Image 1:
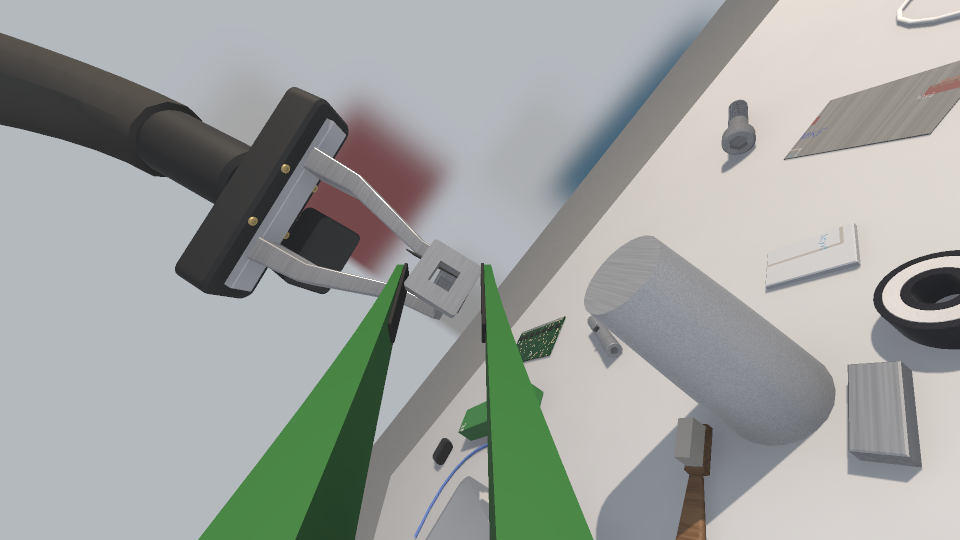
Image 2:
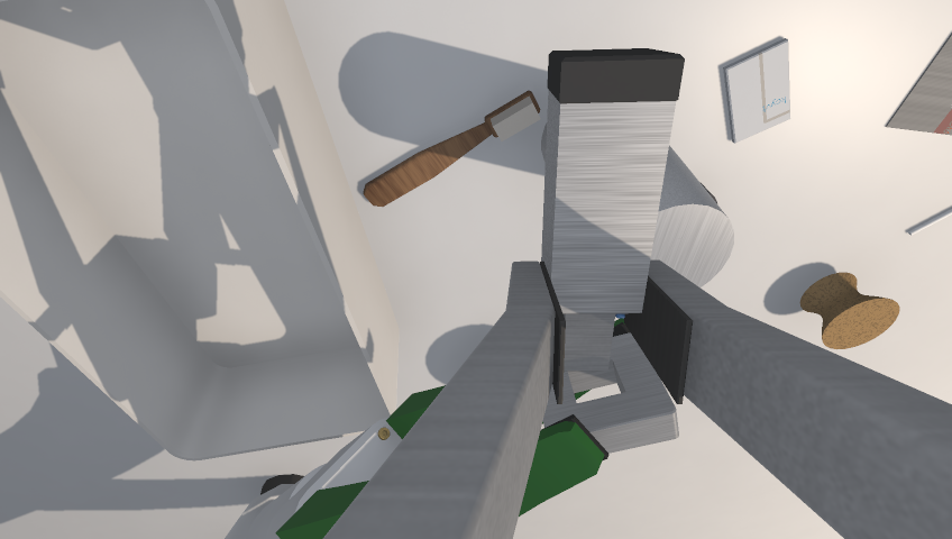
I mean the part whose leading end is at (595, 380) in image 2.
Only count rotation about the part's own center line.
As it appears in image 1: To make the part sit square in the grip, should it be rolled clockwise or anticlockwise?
Anticlockwise
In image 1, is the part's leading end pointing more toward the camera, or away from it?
Away
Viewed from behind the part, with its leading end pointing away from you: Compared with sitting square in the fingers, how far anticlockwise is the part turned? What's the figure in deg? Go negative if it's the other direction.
-30
